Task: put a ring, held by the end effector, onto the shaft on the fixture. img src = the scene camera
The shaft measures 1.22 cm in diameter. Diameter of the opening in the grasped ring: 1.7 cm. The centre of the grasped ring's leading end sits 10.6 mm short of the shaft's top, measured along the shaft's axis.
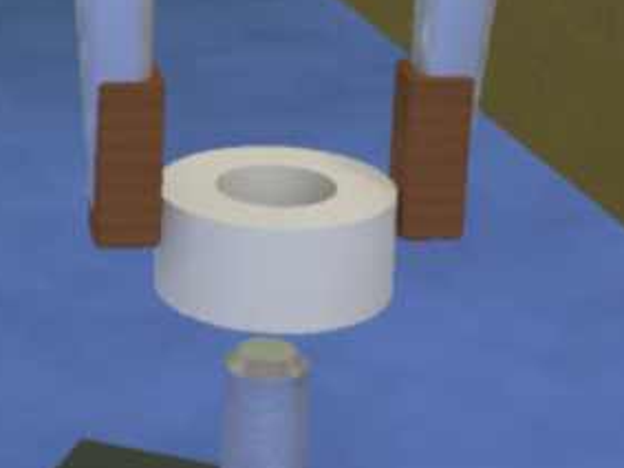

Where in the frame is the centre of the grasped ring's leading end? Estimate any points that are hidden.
[272, 286]

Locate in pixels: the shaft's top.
[267, 349]

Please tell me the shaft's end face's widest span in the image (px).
57

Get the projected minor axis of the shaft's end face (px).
24

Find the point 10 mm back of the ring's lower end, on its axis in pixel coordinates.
[275, 220]

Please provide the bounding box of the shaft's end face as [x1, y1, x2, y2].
[238, 337, 295, 361]

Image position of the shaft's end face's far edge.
[267, 337]

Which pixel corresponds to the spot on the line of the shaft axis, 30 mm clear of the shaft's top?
[276, 150]

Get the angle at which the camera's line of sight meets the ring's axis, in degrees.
67

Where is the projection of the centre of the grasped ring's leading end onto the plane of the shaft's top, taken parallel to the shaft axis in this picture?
[269, 356]

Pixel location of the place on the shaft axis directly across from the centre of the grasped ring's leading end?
[270, 280]

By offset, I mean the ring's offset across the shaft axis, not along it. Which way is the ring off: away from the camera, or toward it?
toward

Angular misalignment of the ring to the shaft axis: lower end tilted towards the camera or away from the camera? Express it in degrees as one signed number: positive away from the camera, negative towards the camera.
0
